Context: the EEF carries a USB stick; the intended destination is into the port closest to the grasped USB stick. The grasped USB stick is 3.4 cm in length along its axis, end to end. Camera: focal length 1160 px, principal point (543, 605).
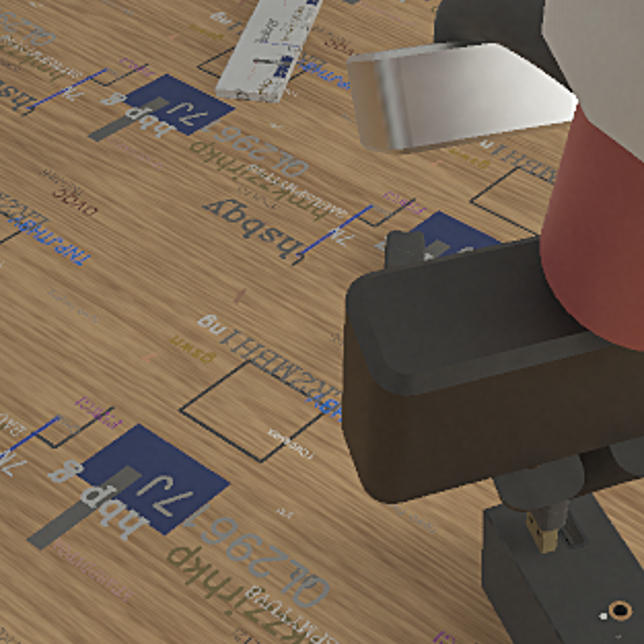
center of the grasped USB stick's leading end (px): (540, 536)
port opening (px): (568, 529)
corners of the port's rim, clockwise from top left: (551, 517), (566, 511), (585, 541), (570, 546)
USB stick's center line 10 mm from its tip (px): (543, 514)
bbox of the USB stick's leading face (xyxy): [525, 519, 555, 554]
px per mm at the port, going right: 3.4
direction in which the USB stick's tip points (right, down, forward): [-0.08, 0.57, 0.82]
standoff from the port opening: 2 mm
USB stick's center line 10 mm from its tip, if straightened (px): (542, 513)
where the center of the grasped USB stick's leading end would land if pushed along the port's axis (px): (540, 541)
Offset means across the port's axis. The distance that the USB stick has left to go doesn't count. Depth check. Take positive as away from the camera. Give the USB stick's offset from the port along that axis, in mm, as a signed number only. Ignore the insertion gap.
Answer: -5
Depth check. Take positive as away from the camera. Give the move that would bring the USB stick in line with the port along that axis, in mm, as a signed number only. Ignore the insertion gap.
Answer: +5
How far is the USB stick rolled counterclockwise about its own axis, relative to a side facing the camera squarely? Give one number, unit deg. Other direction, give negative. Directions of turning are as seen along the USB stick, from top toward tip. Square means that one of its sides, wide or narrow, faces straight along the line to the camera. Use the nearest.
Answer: 28
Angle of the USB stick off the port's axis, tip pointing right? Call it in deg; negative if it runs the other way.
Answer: -2
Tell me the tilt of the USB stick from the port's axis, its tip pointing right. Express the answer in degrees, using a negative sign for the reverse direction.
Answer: -2
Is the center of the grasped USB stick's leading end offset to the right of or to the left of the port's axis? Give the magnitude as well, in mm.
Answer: left, 8 mm
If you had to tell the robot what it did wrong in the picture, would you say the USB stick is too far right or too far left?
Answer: I'd say it's too far left.
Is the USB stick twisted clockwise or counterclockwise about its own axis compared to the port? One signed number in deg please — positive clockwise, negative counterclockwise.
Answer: 3
